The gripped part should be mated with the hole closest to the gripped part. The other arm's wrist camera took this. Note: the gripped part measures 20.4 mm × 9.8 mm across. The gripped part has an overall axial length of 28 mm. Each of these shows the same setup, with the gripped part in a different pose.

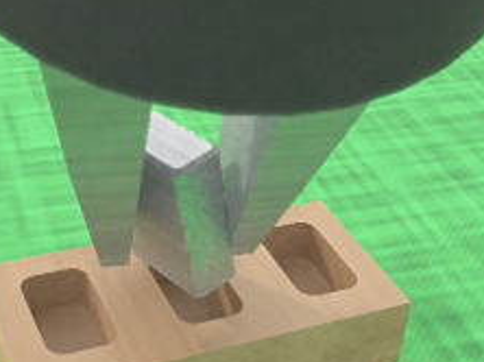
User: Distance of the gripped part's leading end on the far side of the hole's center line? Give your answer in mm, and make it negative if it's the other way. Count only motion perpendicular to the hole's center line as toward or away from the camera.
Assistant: 0.8
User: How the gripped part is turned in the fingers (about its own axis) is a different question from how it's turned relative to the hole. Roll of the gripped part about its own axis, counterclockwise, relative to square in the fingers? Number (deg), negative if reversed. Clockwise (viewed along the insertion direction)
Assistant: 30
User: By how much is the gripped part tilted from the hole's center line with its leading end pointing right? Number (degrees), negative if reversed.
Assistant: 9
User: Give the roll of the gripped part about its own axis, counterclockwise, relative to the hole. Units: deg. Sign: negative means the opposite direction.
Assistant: 19
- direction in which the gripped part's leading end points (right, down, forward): [0.09, 0.67, 0.74]
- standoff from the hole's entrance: 3.5 mm

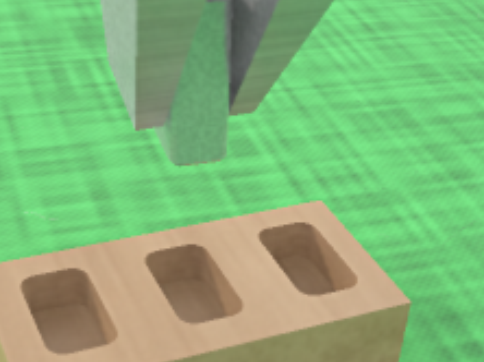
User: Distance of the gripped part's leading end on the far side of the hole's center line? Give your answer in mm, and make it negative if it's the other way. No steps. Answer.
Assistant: 5.3
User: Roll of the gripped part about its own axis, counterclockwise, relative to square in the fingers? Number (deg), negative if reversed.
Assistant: -6
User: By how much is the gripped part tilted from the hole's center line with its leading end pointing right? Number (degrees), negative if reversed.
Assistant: 1
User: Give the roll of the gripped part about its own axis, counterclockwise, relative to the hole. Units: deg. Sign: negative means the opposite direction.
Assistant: -6
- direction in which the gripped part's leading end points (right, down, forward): [-0.05, 0.73, 0.68]
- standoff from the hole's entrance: 27.2 mm

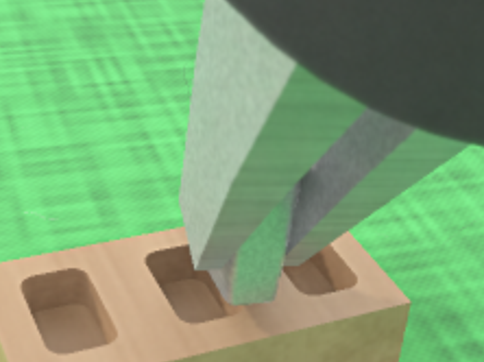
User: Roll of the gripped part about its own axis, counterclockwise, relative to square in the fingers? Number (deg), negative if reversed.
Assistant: 0
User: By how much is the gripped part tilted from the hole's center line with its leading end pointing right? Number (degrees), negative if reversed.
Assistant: -6
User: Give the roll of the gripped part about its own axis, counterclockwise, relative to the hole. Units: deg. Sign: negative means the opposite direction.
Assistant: -3
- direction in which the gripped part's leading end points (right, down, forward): [-0.17, 0.77, 0.61]
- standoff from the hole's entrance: 2.2 mm
